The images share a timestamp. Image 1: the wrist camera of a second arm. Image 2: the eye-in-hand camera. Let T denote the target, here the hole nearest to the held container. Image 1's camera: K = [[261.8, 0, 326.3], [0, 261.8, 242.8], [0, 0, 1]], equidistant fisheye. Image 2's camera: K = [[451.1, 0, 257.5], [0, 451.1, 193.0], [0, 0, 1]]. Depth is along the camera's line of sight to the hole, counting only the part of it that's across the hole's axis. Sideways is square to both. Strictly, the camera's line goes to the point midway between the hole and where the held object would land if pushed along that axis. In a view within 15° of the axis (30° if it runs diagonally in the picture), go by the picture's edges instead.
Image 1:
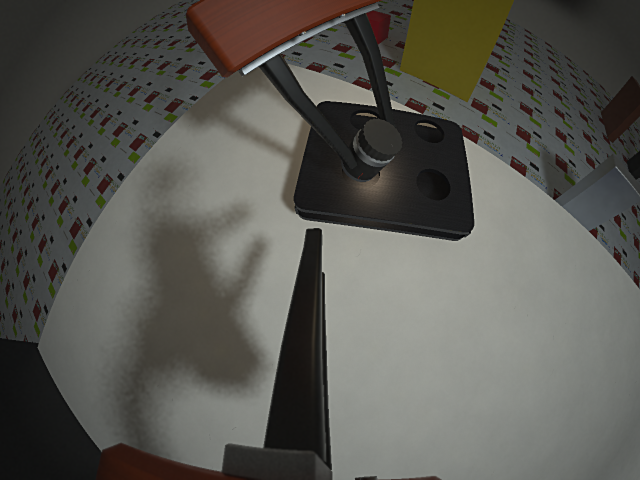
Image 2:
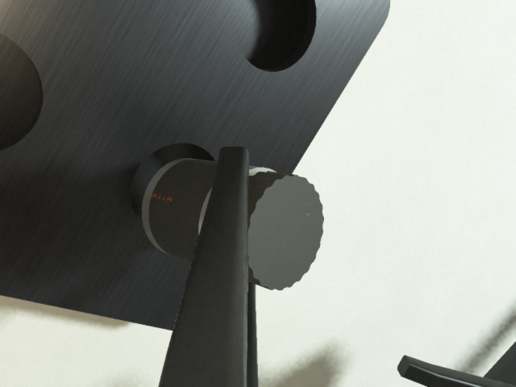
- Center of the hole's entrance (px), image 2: (177, 188)
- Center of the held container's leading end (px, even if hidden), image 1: (358, 165)
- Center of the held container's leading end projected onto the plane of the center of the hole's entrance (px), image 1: (357, 171)
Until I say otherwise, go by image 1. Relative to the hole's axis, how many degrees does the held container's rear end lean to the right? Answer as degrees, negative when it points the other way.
18
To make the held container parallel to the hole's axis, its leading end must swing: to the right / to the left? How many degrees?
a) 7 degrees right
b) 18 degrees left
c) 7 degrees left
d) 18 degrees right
d
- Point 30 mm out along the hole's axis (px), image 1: (363, 155)
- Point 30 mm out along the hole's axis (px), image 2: (208, 218)
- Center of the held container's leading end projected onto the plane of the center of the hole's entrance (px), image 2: (171, 196)
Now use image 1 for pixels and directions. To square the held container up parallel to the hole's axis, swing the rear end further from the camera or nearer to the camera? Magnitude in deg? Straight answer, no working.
Further, 4 degrees
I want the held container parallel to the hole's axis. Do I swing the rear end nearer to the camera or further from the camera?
Further
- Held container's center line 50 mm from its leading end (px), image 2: (271, 228)
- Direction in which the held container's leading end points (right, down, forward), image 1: [-0.27, 0.19, 0.94]
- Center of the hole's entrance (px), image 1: (361, 172)
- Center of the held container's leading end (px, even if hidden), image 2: (181, 206)
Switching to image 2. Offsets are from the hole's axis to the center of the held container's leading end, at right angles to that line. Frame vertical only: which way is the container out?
Toward the bottom
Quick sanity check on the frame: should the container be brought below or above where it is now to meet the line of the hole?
Above
